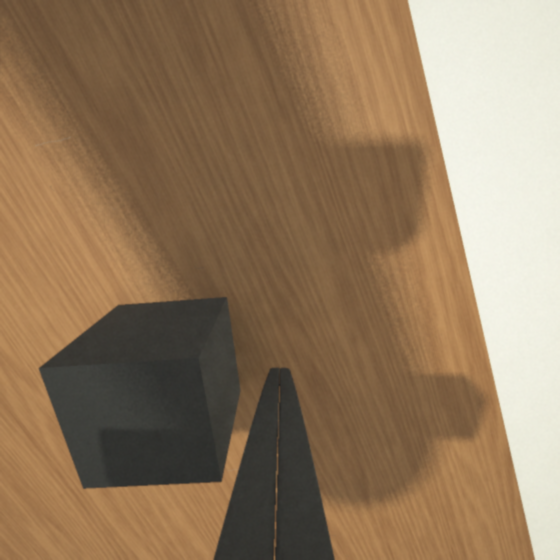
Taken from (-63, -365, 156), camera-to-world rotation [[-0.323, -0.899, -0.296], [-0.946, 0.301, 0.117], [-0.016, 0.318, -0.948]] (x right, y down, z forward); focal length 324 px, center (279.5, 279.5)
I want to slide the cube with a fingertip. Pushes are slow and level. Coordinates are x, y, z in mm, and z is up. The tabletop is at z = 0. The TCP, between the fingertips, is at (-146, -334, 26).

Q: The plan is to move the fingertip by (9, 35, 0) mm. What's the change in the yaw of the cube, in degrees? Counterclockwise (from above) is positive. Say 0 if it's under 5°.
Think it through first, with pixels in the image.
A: The push goes from (279, 370) to (203, 374).
In the image, it goes mostly left.
The center of mass is at (163, 381).
The push's line passes through the center of mass.
Pushing left, through the center of mass, slides it with almost no turn.
Answer: 0
